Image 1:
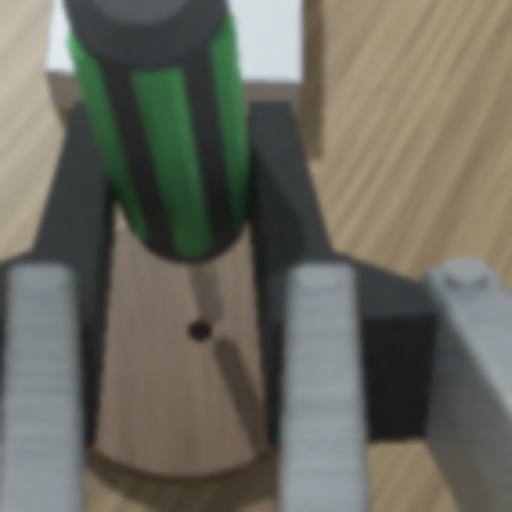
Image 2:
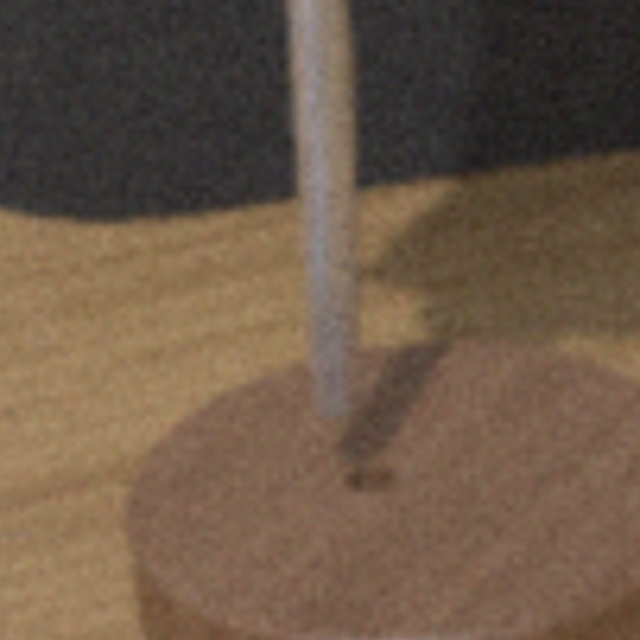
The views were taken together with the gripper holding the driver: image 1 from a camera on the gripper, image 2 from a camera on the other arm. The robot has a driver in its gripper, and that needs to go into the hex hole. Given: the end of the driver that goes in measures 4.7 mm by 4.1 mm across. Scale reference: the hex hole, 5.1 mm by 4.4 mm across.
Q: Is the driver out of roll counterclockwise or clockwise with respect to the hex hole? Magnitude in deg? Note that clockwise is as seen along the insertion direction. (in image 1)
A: Unclear from this view: somewhere between 23° clockwise and 12° counterclockwise. A closer look or another angle would help.
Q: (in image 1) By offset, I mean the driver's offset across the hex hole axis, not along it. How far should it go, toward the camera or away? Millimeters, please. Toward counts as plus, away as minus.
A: +1.2 mm
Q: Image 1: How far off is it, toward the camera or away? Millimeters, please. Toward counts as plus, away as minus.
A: -1.2 mm
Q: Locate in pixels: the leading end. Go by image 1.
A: [211, 313]
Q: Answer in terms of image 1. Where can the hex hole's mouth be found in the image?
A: [200, 330]
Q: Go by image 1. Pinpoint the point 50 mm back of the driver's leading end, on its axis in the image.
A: [192, 225]
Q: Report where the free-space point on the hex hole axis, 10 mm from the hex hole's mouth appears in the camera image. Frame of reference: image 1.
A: [199, 316]
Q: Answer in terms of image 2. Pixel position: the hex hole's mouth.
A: [372, 479]
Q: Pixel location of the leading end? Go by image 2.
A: [338, 408]
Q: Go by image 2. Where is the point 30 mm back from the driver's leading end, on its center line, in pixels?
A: [322, 83]
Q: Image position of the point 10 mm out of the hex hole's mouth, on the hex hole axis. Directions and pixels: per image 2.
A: [363, 378]
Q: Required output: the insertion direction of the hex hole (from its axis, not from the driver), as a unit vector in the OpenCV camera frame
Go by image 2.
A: [0.12, 0.84, 0.52]
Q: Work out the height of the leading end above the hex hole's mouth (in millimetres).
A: 7.2 mm
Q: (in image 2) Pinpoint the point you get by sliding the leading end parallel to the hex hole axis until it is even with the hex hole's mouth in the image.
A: [344, 479]
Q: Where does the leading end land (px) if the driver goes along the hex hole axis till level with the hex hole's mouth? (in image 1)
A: [212, 323]
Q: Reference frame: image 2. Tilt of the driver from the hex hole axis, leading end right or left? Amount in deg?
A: left, 2°
